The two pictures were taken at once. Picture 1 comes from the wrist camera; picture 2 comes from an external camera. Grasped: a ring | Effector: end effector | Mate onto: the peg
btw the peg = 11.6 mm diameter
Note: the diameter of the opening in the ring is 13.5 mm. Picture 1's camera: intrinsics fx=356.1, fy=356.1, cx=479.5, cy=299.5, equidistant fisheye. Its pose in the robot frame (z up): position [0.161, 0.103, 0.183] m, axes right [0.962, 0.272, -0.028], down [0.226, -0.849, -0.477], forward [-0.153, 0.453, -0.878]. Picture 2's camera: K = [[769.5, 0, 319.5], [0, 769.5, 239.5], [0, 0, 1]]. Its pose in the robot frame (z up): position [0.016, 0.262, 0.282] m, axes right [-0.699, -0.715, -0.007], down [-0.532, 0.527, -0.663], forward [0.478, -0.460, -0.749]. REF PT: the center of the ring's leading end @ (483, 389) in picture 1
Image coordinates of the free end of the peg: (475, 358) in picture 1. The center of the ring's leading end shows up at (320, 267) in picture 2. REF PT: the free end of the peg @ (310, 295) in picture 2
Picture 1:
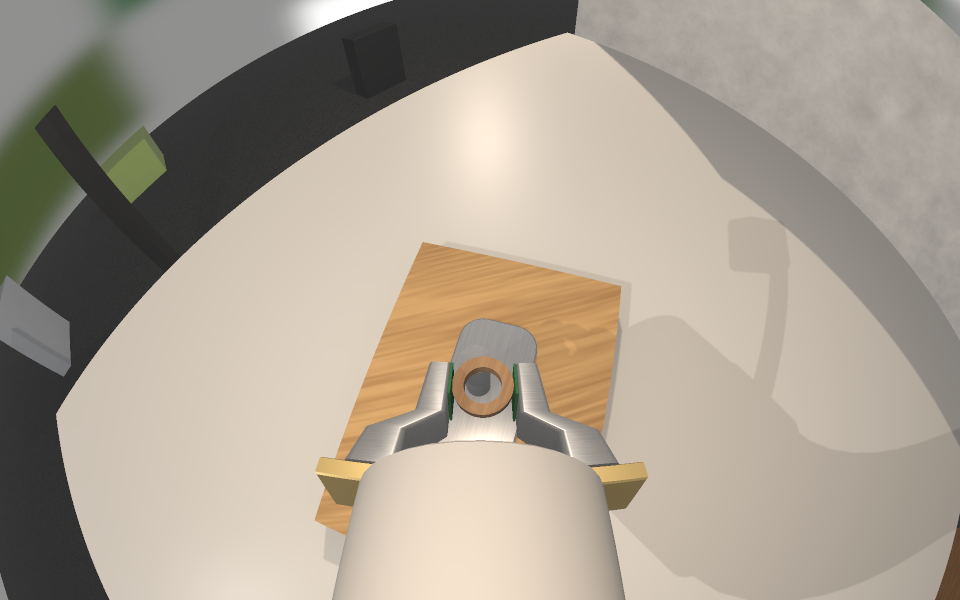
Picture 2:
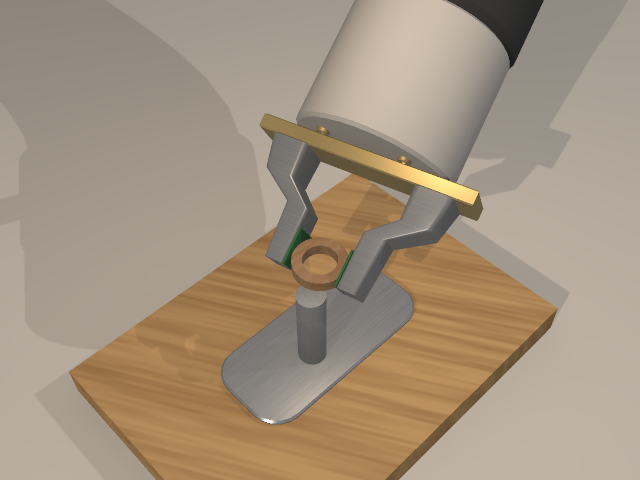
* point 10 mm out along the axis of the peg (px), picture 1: (474, 349)

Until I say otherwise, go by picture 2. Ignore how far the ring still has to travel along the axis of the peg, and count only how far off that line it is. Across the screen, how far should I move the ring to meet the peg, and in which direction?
3.7 mm to the left
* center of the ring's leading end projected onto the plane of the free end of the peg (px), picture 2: (320, 269)

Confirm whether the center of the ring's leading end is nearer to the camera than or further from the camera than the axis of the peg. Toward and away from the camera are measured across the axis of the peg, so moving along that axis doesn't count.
further
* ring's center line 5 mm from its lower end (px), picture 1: (482, 385)

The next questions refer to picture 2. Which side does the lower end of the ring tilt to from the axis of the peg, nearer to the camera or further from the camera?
further
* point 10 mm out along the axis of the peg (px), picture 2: (310, 278)
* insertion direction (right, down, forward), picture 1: [0.03, 0.48, 0.88]
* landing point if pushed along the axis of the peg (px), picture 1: (483, 389)
